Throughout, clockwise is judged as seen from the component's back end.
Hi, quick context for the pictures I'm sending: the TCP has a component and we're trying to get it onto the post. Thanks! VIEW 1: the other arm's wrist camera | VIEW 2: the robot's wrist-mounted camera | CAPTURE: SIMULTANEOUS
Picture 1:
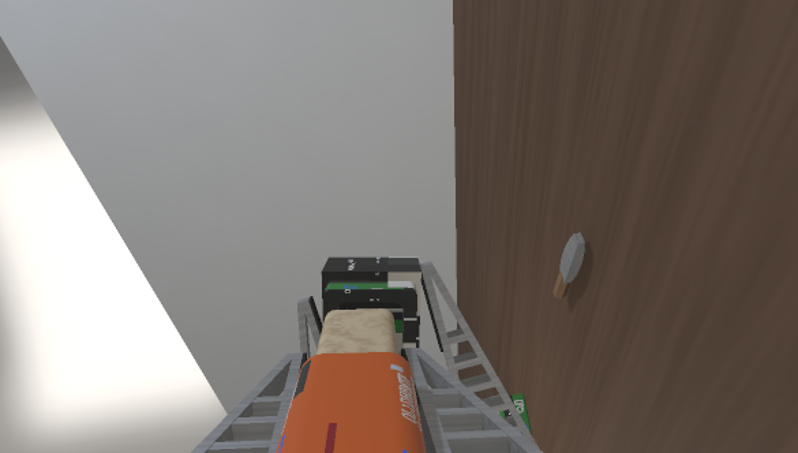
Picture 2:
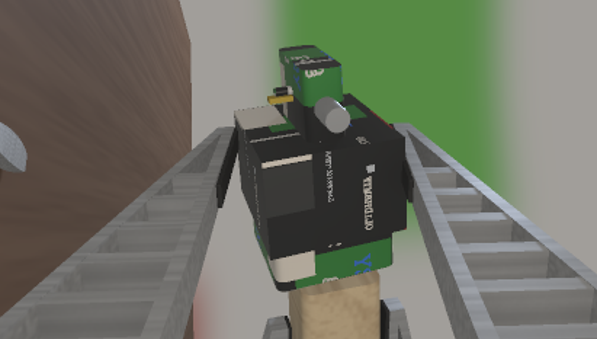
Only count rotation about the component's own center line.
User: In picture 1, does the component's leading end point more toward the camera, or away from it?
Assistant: toward

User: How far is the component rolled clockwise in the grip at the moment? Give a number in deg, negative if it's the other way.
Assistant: -16.5

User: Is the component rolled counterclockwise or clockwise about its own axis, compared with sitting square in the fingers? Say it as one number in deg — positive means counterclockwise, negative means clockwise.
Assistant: 16.5
